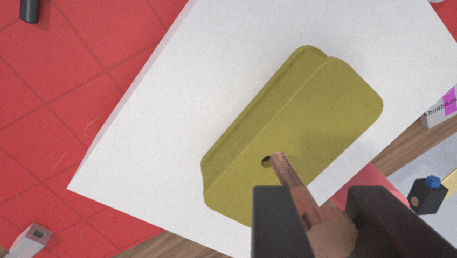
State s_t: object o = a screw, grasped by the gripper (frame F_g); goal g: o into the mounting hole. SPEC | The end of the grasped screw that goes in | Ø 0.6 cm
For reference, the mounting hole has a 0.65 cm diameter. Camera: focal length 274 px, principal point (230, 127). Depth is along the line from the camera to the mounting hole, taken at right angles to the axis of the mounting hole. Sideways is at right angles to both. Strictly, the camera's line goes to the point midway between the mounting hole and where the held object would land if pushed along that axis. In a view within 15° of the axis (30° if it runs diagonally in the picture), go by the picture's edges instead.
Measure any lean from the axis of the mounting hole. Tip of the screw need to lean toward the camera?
Yes
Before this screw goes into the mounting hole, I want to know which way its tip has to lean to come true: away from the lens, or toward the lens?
Toward the lens
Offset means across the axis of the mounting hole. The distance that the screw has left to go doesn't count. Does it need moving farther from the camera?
Yes.
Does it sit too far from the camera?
No.
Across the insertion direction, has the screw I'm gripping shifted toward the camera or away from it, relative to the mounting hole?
It has shifted toward the camera.
